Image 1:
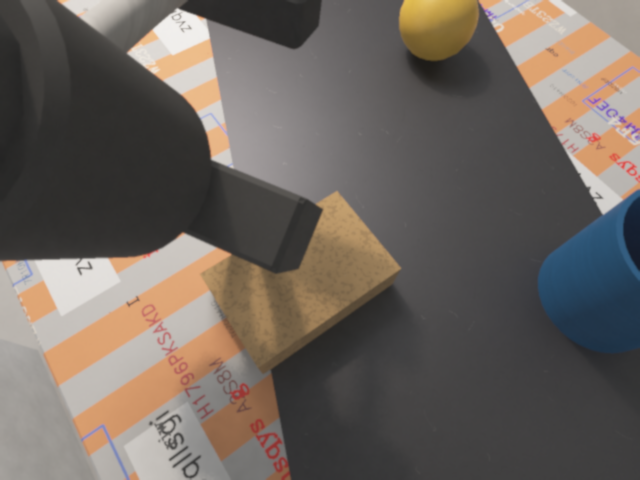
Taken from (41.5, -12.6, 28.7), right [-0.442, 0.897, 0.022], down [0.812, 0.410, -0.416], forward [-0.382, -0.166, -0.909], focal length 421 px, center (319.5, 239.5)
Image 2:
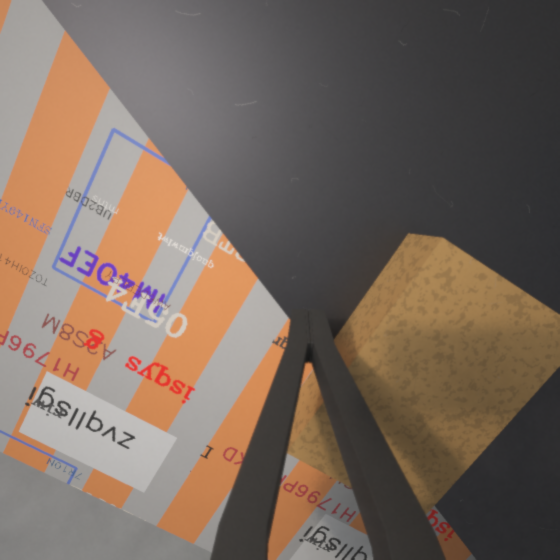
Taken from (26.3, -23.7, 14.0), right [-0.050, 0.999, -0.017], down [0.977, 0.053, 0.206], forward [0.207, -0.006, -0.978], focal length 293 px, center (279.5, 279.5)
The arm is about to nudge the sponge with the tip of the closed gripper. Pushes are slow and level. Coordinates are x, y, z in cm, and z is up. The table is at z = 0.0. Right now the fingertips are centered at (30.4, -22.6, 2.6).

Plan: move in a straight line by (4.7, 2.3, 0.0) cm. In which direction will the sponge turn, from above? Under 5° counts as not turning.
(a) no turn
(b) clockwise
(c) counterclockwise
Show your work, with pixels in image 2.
The push goes from (307, 319) to (352, 422).
In image 2, it goes mostly down.
The center of mass is at (413, 377). Projected to the push's height, it's at (423, 389).
The push's line passes left of the center of mass.
Pushing down, left of the center of mass, turns it counterclockwise.
Answer: c

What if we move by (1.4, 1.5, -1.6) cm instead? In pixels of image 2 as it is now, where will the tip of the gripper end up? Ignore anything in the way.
(333, 337)

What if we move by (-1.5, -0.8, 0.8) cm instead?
(290, 288)

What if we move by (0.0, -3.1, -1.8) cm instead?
(239, 303)
